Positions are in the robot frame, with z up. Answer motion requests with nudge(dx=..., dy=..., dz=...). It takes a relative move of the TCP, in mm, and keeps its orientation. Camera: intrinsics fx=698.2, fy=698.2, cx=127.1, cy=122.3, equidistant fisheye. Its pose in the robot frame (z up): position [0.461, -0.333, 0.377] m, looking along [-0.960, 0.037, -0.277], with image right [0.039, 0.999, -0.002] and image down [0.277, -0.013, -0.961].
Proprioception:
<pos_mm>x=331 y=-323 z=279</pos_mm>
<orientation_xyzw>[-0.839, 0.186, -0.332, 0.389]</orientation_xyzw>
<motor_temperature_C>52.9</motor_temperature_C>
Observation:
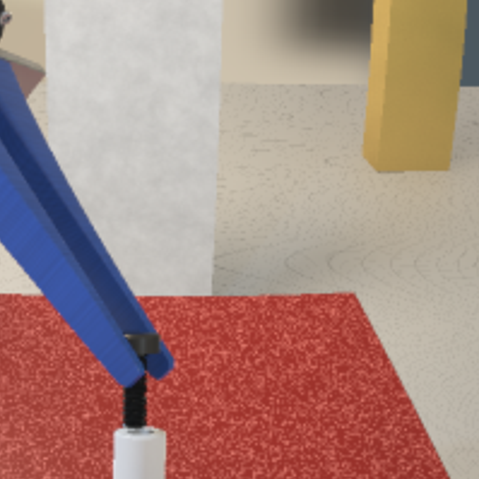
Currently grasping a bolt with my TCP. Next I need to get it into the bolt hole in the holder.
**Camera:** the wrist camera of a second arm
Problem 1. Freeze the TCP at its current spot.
nudge(dx=0, dy=0, dz=0)
